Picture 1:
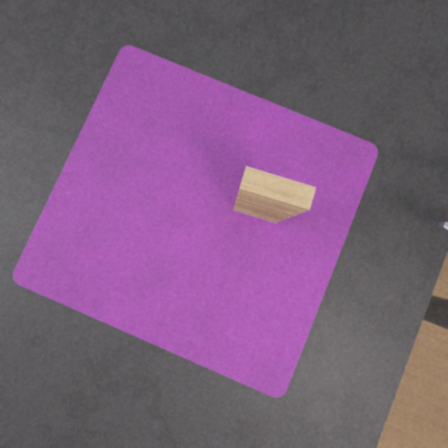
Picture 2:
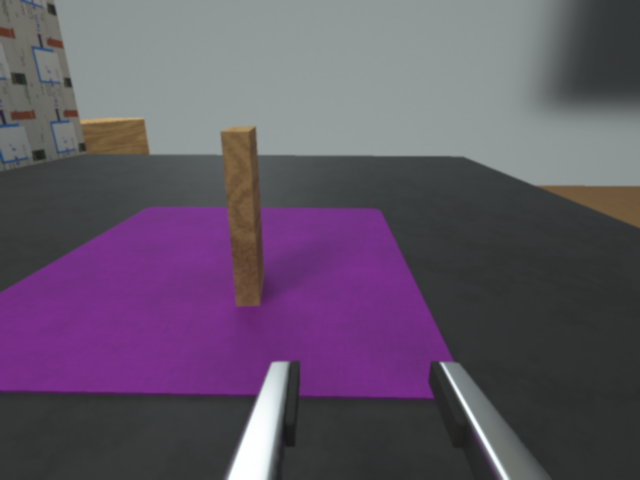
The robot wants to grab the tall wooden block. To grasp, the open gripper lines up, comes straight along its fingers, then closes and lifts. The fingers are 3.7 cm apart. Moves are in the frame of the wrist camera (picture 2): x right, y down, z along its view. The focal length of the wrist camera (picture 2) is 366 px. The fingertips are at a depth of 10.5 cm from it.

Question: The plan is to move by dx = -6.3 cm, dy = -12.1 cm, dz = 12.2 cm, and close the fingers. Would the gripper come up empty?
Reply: Yes.
